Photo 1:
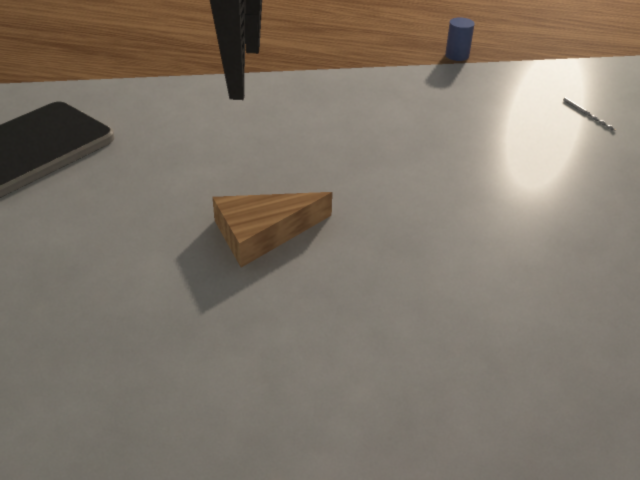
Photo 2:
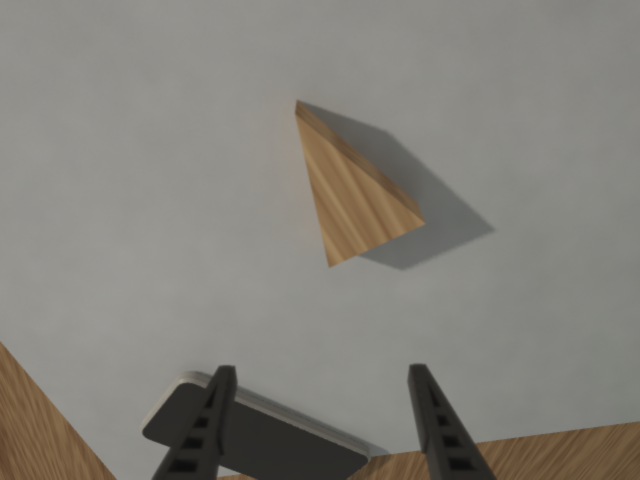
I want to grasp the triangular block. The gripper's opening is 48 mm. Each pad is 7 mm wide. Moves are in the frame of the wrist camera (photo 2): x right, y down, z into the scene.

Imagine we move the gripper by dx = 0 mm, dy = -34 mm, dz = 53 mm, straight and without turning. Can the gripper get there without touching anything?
Yes.

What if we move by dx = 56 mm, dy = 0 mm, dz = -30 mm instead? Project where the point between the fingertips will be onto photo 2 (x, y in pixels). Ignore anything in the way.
(584, 413)

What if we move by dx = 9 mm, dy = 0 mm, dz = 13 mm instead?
(351, 360)
